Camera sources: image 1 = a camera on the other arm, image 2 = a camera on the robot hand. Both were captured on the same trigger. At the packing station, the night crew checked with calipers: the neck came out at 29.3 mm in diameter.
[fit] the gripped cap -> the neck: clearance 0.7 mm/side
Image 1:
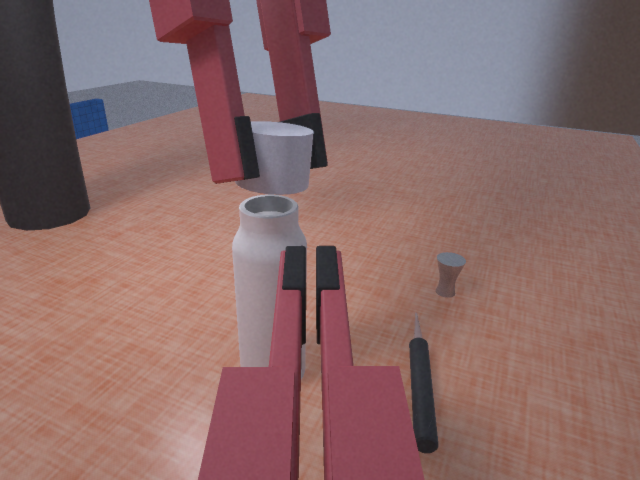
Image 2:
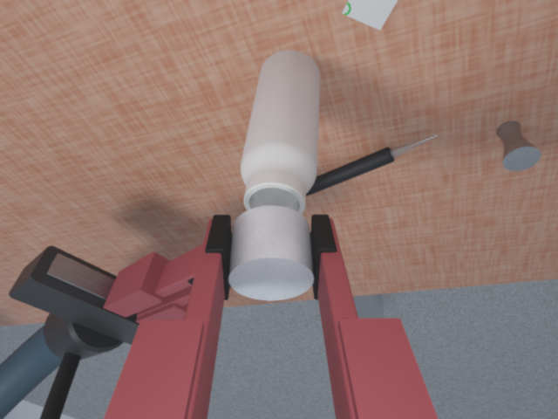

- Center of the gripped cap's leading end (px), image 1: [272, 183]
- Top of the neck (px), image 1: [268, 205]
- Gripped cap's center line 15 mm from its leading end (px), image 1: [273, 152]
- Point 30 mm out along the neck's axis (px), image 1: [267, 145]
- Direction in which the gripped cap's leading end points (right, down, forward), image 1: [-0.10, 0.92, 0.39]
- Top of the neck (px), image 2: [274, 205]
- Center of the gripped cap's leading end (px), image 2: [271, 230]
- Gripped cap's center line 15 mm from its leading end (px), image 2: [271, 257]
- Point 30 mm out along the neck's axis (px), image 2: [267, 259]
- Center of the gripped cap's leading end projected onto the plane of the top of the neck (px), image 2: [273, 209]
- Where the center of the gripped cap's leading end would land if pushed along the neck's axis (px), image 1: [272, 207]

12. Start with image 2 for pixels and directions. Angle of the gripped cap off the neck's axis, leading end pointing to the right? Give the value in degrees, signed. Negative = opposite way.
-6

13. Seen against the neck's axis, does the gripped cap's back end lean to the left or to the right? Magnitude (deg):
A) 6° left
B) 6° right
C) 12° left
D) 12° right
B

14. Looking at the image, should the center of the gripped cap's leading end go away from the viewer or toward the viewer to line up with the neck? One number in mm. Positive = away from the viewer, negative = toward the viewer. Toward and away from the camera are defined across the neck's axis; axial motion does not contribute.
-3.2

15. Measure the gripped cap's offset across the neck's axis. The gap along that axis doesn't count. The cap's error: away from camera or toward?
Away from the camera.

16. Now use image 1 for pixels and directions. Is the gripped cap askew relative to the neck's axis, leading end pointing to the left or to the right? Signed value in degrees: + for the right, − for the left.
-4

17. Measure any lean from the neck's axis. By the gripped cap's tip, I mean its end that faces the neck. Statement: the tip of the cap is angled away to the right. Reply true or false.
false
